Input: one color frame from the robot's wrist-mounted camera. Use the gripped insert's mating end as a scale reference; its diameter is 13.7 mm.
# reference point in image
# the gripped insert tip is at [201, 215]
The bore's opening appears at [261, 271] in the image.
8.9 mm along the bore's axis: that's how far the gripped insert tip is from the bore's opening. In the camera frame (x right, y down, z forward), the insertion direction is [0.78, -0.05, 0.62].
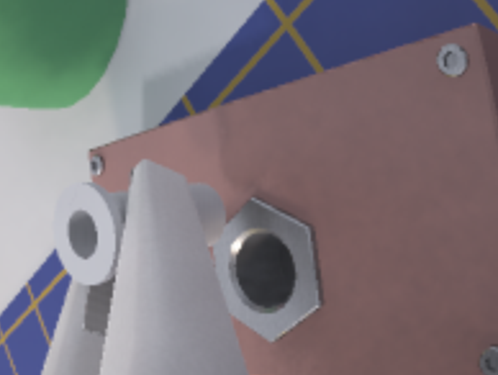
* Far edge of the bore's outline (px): [233, 275]
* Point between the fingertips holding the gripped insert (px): [135, 199]
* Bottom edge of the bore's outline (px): [267, 308]
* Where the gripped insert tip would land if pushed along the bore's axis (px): [229, 211]
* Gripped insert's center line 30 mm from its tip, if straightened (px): [83, 230]
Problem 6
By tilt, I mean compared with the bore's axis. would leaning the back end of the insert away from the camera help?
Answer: yes
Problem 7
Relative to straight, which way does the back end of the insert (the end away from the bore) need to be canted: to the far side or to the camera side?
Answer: Far side
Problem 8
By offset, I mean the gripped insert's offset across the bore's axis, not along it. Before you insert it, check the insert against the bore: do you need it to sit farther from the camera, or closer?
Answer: Closer
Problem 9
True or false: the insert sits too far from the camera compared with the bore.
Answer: True
